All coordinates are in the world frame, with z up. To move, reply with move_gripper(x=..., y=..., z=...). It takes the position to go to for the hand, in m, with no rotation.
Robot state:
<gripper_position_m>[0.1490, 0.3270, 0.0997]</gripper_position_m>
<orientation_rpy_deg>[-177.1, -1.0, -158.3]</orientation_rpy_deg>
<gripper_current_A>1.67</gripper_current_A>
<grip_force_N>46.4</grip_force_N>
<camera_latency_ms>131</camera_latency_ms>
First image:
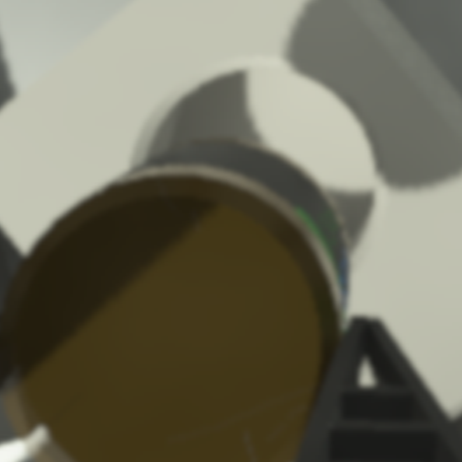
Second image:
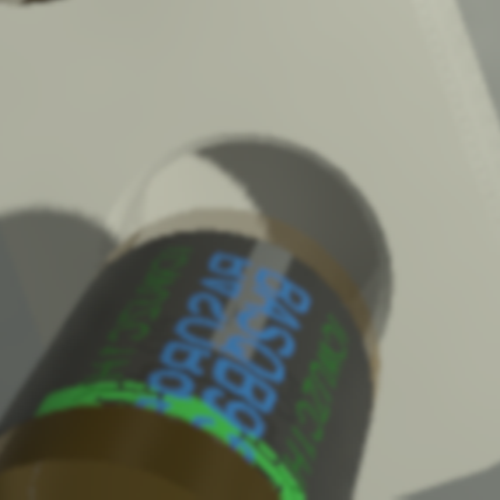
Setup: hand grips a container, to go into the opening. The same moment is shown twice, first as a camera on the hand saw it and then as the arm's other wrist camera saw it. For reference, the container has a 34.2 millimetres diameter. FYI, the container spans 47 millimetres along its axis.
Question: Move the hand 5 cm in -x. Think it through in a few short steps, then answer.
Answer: Now at [0.1490, 0.3270, 0.0997]
Move by [-0.0500, 0.0000, 0.0000]
x: 0.1490 - 0.0500 = 0.0990
y: 0.3270 + 0.0000 = 0.3270
z: 0.0997 + 0.0000 = 0.0997
=> move_gripper(x=0.0990, y=0.3270, z=0.0997)
